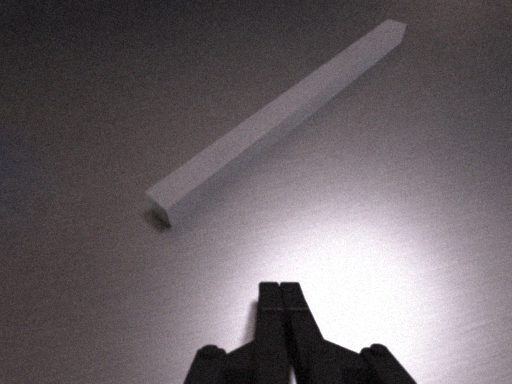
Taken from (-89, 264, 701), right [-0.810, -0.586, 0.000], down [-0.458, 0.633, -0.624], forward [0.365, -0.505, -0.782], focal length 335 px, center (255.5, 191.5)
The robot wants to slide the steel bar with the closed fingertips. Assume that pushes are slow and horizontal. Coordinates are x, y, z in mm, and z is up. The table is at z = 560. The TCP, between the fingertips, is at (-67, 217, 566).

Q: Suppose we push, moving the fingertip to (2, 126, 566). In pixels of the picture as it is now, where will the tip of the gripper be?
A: (267, 121)

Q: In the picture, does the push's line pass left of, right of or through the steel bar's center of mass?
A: Left of it

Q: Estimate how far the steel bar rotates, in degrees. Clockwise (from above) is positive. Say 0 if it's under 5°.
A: 10

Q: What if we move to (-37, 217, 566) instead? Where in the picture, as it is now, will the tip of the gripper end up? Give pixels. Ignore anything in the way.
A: (224, 262)

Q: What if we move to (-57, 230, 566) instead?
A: (241, 313)

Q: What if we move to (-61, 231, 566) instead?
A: (246, 320)
